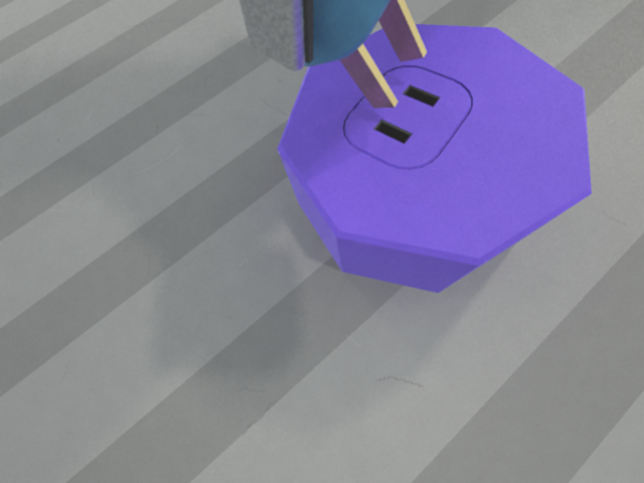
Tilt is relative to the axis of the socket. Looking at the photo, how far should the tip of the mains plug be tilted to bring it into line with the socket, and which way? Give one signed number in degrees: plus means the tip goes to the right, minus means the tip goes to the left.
-33°

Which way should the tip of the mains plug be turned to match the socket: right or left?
Left

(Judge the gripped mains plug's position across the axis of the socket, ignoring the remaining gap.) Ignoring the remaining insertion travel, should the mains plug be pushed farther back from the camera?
No.

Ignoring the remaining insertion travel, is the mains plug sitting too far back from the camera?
Yes.

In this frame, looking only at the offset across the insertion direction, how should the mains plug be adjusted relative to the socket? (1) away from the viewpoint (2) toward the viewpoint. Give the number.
2

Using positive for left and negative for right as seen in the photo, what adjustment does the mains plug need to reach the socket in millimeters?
-3.0 mm
